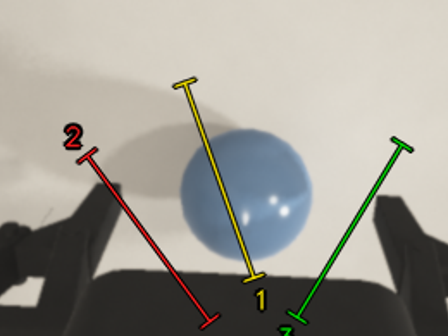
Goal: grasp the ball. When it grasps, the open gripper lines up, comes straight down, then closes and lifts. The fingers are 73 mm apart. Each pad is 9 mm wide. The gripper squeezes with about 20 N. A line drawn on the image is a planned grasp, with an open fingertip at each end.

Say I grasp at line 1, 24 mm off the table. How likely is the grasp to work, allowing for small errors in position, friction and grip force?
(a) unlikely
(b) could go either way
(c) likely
c
